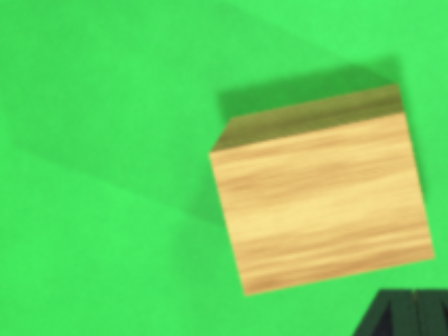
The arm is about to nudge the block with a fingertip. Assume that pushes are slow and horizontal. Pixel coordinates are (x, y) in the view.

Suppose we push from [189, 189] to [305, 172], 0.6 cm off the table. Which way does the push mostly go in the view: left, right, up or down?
right

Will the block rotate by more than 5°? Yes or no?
No
